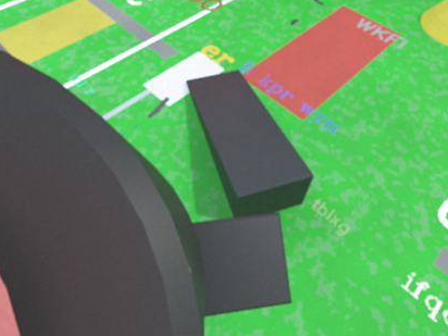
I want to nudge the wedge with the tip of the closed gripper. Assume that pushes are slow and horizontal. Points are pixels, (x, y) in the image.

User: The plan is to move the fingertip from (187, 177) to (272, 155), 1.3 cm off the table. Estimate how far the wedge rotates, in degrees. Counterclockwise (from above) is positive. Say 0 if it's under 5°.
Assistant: 32
